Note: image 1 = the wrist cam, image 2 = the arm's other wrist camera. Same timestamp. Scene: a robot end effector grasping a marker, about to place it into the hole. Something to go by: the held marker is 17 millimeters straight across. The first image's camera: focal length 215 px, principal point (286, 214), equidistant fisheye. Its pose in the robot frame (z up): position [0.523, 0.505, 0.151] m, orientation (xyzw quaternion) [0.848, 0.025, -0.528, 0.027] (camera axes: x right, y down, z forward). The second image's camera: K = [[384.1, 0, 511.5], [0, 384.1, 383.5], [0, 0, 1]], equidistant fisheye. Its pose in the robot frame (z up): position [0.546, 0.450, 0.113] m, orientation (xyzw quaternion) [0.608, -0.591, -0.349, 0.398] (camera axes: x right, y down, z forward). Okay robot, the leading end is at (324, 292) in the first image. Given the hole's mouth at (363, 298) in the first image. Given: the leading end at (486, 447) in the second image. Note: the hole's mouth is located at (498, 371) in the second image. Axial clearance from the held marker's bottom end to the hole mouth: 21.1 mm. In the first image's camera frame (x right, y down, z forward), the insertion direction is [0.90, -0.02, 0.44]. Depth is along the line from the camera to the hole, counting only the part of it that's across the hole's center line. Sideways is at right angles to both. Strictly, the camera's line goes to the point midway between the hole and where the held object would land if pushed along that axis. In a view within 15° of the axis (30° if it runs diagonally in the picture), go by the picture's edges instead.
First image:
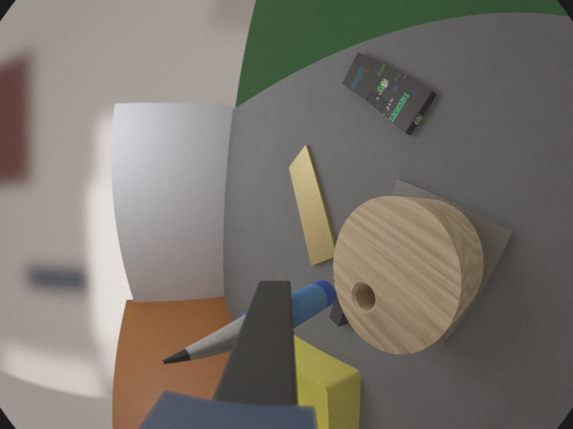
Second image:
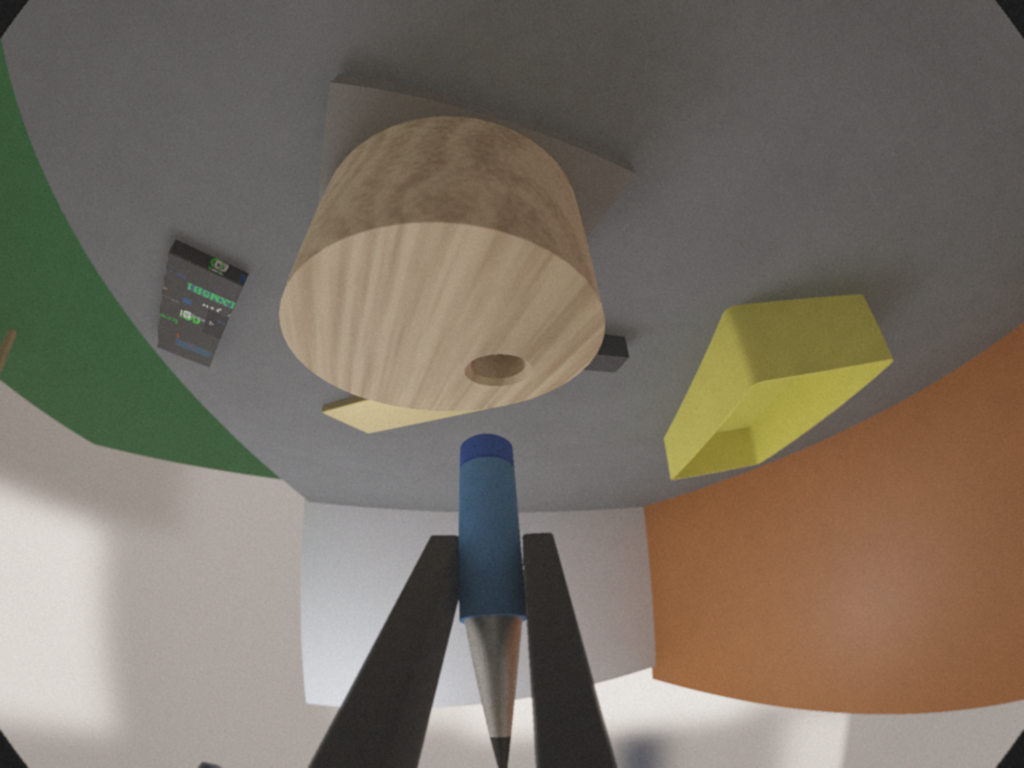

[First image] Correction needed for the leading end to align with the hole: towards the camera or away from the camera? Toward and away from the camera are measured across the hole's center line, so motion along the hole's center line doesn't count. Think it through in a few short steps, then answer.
The first image: leading end at (324, 292), hole at (363, 298)
The second image: leading end at (486, 447), hole at (498, 371)
Let g be the gap along the axis, d the offset away from the first image's camera, and s the offset downward in the first image
s ≈ -10.3 mm
In the first image it looks 20.7 mm out along the axis: 0.73 g + 0.68 d + 0.03 s = 20.7
In the second image it looks -4.7 mm across the axis (right is positive): 0.51 d + 0.86 s = -4.7
Solving: g = 21.2 mm, d = 8.2 mm
=> towards
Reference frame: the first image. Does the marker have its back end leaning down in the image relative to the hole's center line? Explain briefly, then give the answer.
Leading end at (324, 292)
50 mm back along its center line: (260, 325)
If it were straight, that would be at (243, 309)
The difference has a component of 19.1 px down in the image
At about 2.04 px/mm, that's 19.1 / 2.04 = 9.4 mm
Its back end leans asin(9.4 / 50) = 11° that way, so its leading end points up in the image
=> yes
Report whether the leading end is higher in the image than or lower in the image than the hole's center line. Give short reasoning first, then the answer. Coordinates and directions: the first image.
Leading end at (324, 292), hole at (363, 298)
Gap along the axis ≈ 21.1 mm
Pushed straight in, it lands at (350, 285)
Its miss has a component of 15.6 px up in the image
Scale that way ≈ 1.52 px/mm
Offset = 15.6 / 1.52 = 10.3 mm
=> higher
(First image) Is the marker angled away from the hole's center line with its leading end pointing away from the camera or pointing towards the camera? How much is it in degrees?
17° away
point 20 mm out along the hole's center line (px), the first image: (338, 306)
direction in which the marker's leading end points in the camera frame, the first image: [0.69, -0.05, 0.72]
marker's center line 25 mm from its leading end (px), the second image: (488, 517)
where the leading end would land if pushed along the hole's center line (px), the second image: (485, 388)
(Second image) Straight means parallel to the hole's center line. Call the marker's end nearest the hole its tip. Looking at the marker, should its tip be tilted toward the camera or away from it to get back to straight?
toward
